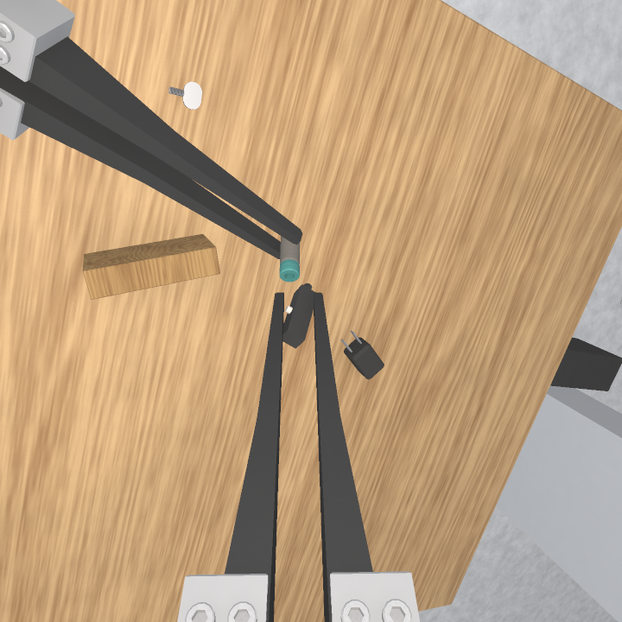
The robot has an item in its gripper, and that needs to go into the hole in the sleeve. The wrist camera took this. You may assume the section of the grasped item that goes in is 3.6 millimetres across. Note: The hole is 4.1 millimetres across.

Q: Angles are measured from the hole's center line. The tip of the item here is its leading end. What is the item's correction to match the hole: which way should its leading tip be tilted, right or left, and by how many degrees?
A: Left, 12 degrees

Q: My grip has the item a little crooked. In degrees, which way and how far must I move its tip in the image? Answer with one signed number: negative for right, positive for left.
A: 12°

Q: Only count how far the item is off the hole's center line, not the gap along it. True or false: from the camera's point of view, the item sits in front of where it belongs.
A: False

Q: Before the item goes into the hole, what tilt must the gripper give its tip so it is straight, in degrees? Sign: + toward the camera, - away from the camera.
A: +9°

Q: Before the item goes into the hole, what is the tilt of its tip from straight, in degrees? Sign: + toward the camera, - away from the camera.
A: -9°

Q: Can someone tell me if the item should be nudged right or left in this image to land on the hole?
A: It should be nudged left.

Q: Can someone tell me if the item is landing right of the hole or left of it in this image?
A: It's landing right of it.

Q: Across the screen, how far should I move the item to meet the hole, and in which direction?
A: 7.6 mm to the left
